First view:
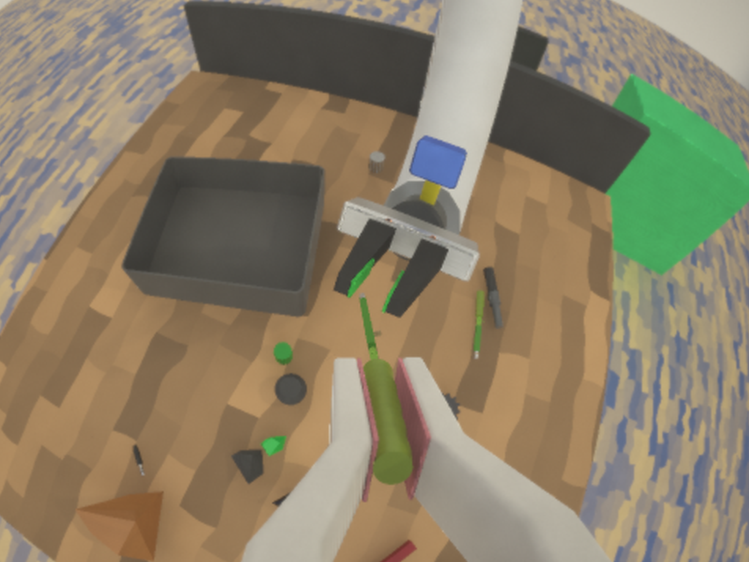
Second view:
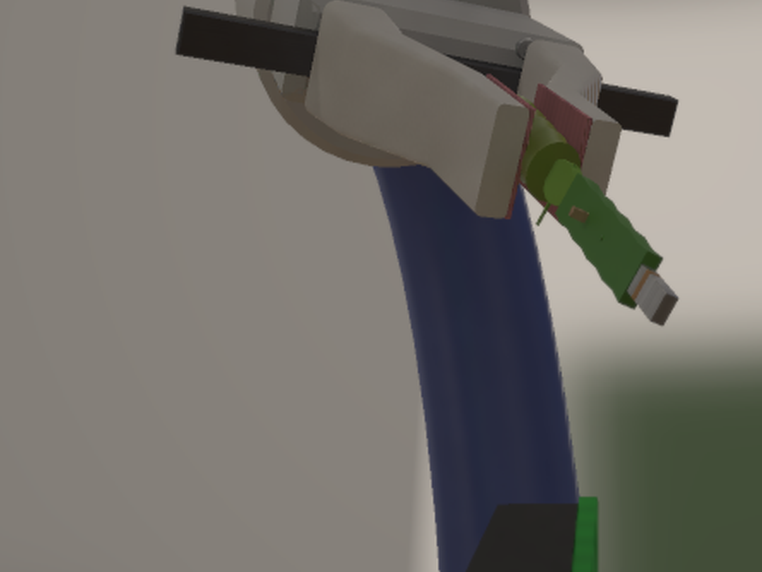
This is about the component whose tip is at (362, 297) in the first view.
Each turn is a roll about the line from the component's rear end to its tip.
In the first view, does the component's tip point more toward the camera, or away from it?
away
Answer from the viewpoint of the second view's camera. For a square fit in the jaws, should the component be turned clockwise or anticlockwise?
anticlockwise
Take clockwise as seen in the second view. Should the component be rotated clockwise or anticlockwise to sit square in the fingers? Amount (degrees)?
16° anticlockwise
